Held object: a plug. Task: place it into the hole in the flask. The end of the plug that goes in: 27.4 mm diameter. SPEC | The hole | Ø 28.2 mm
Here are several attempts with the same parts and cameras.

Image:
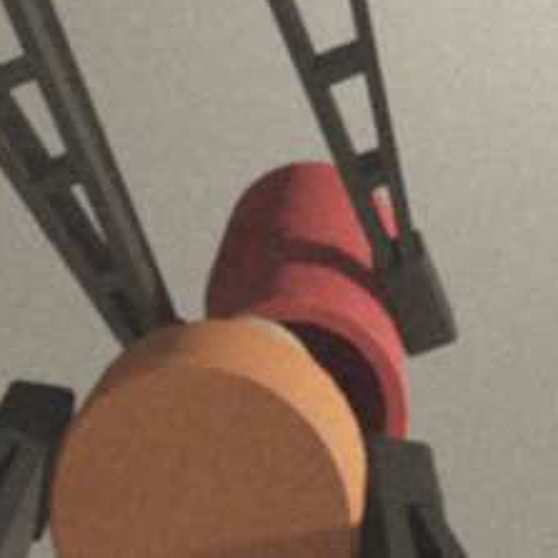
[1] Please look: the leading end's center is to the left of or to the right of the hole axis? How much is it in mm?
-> 8 mm left
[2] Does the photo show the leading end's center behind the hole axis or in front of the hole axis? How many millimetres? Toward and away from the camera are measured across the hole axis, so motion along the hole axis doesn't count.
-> 3 mm in front
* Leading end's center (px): (246, 388)
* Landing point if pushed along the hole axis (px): (247, 382)

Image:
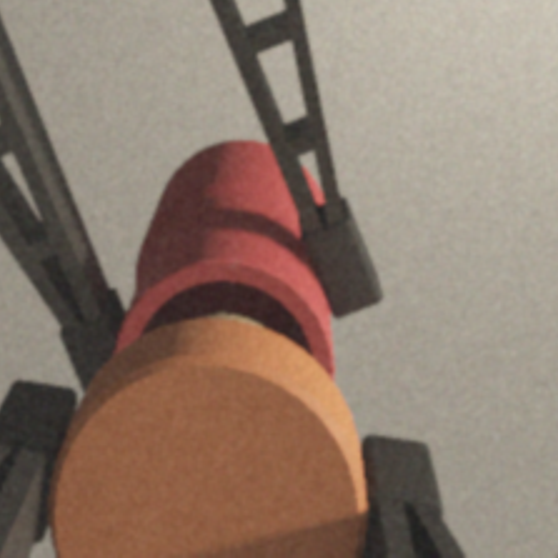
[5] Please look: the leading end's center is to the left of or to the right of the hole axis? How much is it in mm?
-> 0 mm
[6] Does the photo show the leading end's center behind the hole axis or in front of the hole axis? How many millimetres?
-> 0 mm
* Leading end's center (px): (222, 386)
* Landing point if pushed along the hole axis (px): (224, 372)

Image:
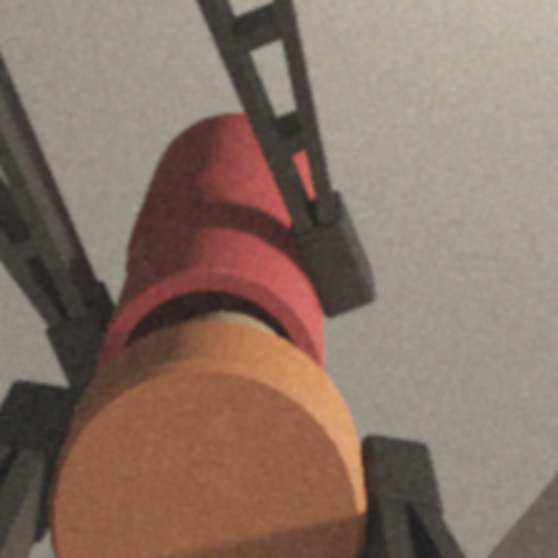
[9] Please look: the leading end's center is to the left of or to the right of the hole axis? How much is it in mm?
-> 2 mm right
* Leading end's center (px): (223, 383)
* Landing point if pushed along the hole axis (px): (223, 381)

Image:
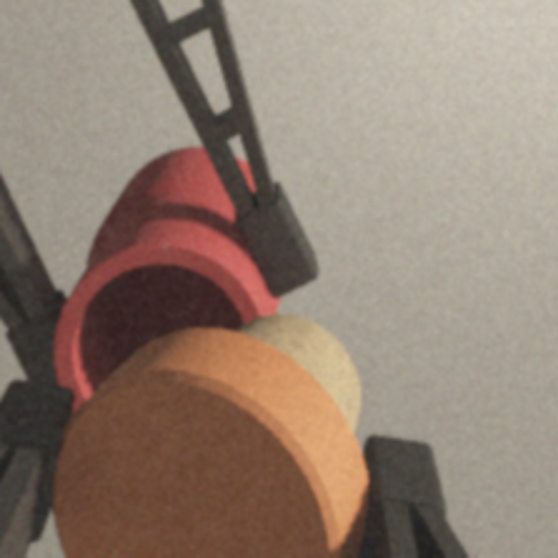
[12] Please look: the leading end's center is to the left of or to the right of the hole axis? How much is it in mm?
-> 20 mm right
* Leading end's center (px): (290, 385)
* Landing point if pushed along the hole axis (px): (289, 360)

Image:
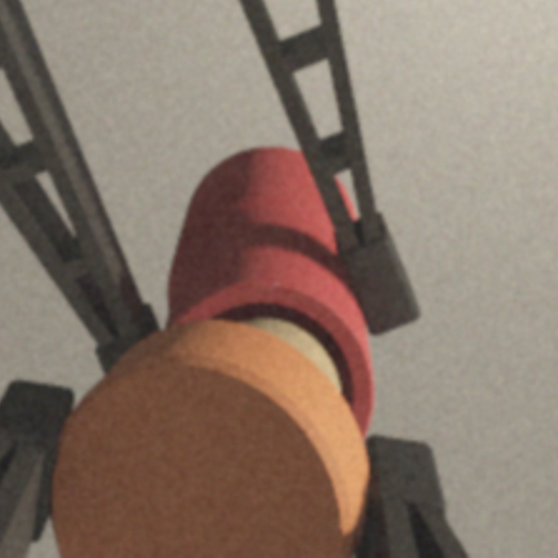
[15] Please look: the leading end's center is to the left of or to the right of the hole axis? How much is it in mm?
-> 1 mm right
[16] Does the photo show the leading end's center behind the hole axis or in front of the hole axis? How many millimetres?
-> 2 mm in front
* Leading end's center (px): (269, 391)
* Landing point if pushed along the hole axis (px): (269, 377)

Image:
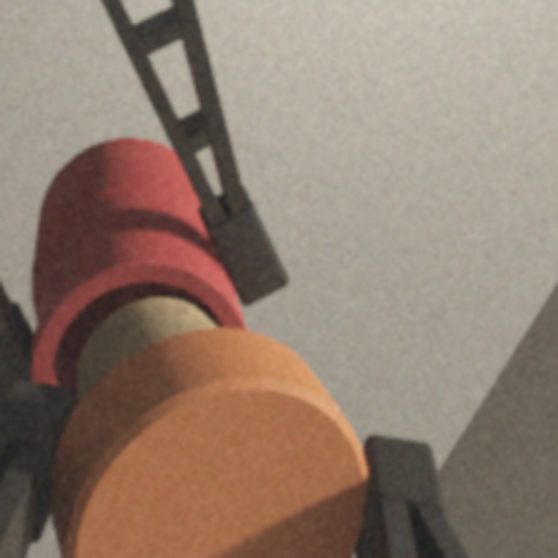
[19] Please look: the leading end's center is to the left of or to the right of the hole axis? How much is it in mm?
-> 1 mm right
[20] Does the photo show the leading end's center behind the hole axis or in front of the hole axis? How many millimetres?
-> 3 mm in front
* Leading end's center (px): (149, 366)
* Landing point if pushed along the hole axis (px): (147, 350)

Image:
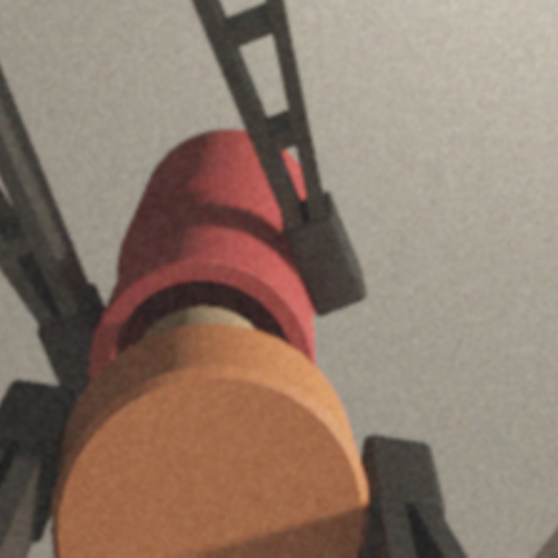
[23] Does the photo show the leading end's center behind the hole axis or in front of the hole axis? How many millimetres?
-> 0 mm
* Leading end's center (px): (201, 377)
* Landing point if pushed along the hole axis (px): (201, 373)
